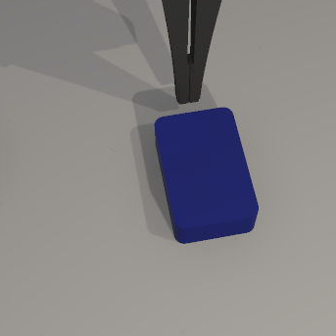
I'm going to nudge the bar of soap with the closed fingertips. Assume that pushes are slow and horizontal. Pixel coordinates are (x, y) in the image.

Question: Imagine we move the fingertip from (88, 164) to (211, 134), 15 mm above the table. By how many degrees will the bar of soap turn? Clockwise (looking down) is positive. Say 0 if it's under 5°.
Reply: 43
